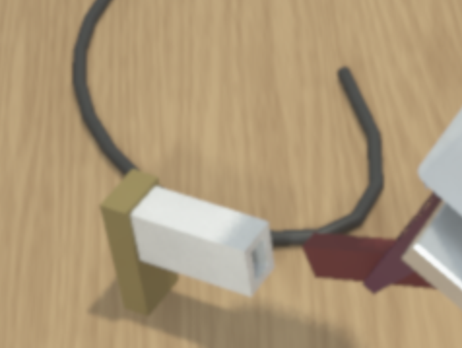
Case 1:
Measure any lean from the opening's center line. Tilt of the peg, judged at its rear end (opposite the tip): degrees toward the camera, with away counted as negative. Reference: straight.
17°
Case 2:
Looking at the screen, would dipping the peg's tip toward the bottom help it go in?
No
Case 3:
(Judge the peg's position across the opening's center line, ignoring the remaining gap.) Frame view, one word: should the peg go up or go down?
down
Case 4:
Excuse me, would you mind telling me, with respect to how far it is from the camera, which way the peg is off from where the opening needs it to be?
Too near the camera
